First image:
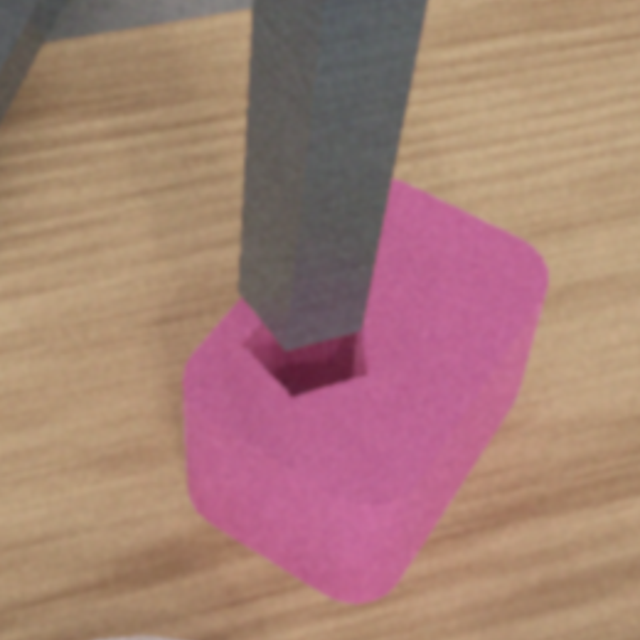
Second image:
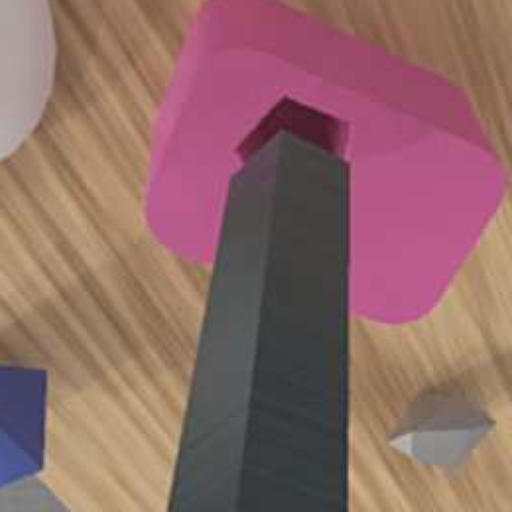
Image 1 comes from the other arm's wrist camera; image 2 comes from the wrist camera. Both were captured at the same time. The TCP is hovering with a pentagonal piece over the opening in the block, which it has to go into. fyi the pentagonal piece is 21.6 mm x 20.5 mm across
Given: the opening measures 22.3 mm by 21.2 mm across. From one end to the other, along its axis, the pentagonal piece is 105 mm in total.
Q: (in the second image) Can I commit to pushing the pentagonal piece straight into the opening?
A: Not yet. Tilt the pentagonal piece's back end 7 degrees to the right, pivoting on its tip. Shift the pentagonal piece 1.5 mm to the right and 1.3 mm further from the camera. Then guide it straight in.
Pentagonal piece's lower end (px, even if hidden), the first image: [305, 295]
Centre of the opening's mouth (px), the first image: [309, 342]
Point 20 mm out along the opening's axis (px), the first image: [315, 269]
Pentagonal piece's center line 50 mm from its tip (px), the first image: [329, 106]
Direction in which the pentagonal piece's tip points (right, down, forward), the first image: [-0.05, 0.59, 0.80]
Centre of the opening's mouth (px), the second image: [297, 154]
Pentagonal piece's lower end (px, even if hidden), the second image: [293, 186]
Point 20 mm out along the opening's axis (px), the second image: [305, 205]
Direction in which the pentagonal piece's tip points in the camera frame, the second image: [0.00, -0.67, 0.74]
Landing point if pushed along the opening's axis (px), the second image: [288, 149]
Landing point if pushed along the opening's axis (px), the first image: [301, 348]
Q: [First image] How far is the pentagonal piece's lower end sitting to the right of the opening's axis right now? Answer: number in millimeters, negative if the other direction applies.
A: -1.3
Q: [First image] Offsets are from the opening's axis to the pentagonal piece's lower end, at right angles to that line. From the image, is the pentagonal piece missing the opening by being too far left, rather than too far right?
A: Yes
